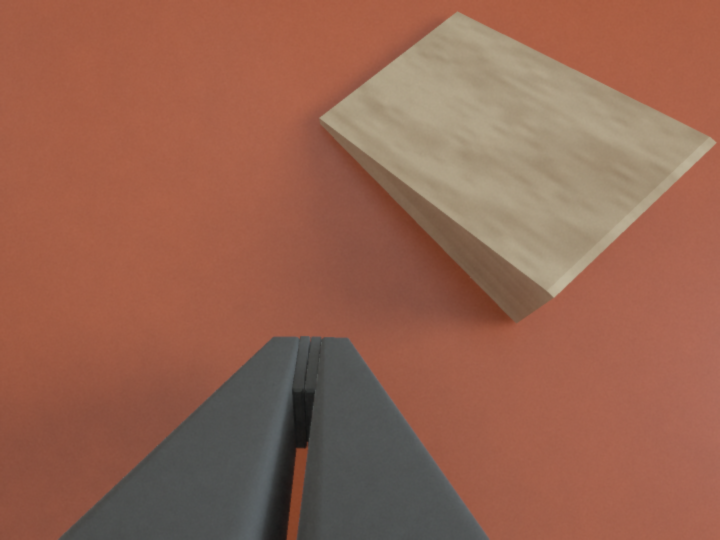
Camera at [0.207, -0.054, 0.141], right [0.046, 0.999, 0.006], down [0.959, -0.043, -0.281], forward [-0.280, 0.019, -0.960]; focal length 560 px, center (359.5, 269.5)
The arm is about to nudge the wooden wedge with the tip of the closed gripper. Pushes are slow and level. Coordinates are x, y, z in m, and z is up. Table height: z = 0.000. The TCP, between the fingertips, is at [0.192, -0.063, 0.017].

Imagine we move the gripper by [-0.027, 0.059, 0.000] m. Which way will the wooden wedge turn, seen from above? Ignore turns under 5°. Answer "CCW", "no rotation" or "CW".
CCW
